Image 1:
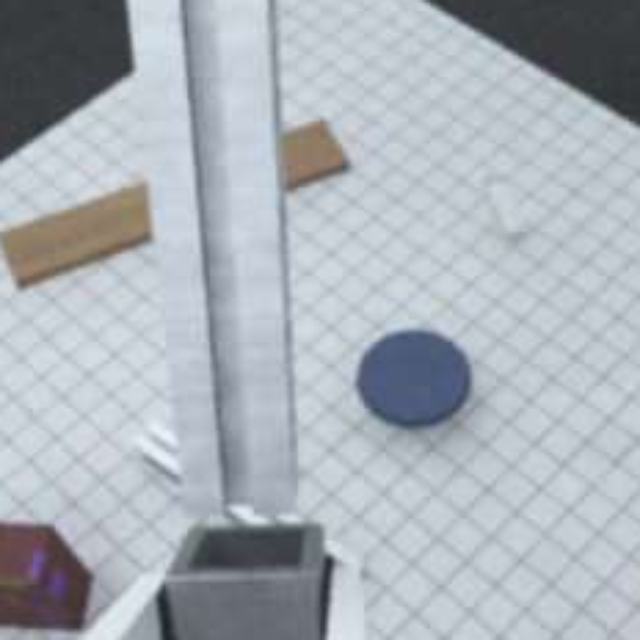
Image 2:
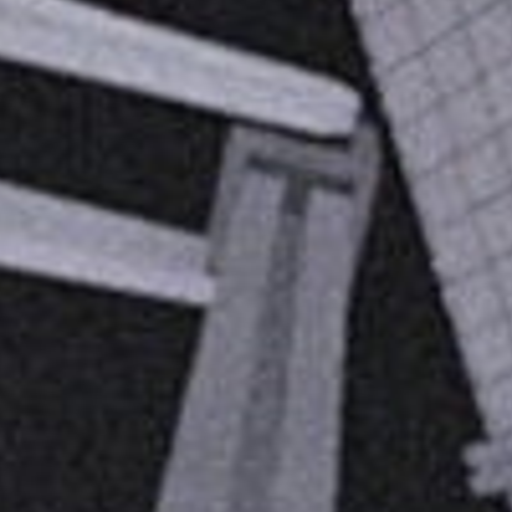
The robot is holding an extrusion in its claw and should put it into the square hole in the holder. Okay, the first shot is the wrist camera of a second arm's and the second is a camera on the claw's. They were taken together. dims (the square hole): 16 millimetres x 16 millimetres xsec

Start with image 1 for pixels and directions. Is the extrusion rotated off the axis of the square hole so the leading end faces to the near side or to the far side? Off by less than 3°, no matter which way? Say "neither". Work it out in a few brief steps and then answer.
If it were straight, the extrusion would be seen about 73° from end-on
It's seen about 72° from end-on
Its tail end leans 73 - 72 = 1° to the near side, so its leading end points to the far side
Answer: neither
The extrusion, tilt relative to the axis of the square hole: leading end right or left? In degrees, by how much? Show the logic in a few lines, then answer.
Leading end at (244, 498)
50 mm back along its center line: (214, 100)
If it were straight, that would be at (211, 101)
The difference has a component of 3.1 px right
At about 8.39 px/mm, that's 3.1 / 8.39 = 0.4 mm
Its tail end leans asin(0.4 / 50) = 0° that way
Answer: 0°
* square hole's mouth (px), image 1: (249, 547)
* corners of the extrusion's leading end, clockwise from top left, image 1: (201, 484), (299, 482), (293, 515), (184, 516)
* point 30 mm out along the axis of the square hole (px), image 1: (232, 338)
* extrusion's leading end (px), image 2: (286, 235)
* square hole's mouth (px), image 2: (289, 220)
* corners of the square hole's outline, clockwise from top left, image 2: (247, 151), (356, 181), (329, 285), (224, 258)
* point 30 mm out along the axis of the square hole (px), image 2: (280, 289)
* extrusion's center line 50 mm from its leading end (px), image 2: (264, 371)
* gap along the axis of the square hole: 7.7 mm
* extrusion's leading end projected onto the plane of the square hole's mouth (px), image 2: (288, 219)
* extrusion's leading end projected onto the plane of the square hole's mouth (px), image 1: (249, 548)
